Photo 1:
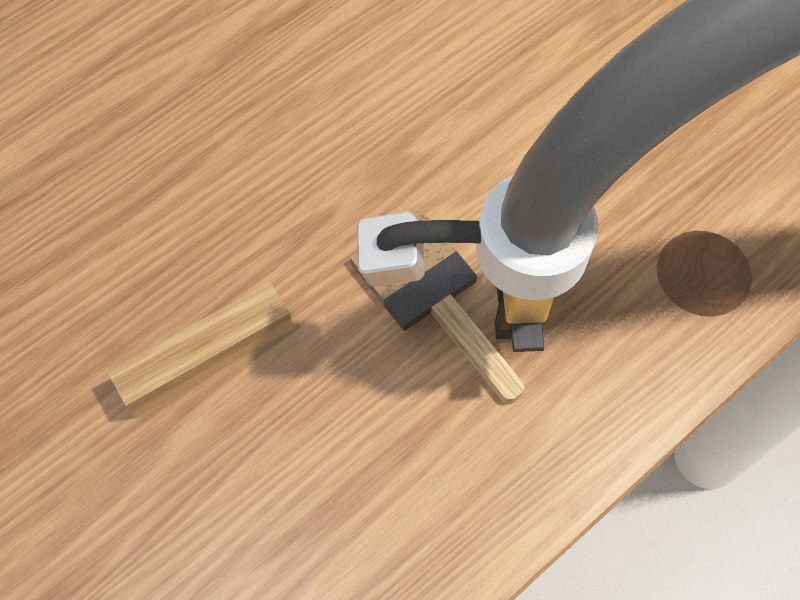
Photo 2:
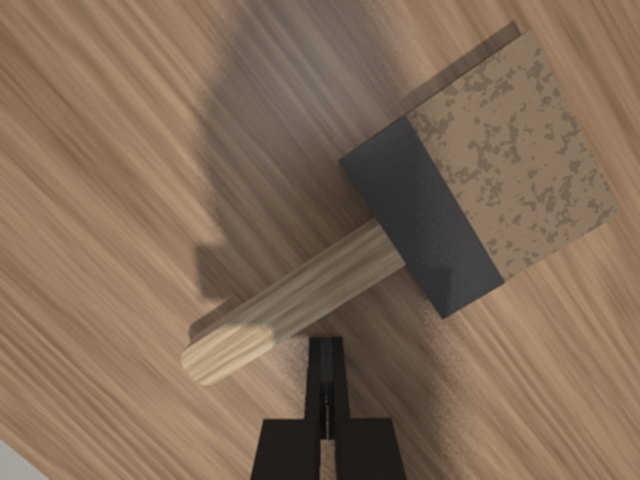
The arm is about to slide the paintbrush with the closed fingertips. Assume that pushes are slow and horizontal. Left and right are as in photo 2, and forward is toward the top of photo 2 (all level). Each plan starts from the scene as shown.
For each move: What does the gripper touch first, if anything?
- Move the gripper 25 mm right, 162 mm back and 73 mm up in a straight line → Nothing
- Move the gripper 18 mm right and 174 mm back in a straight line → The wooden cone
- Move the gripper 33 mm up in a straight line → Nothing
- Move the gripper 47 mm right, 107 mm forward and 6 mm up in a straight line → The paintbrush
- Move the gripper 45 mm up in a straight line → Nothing
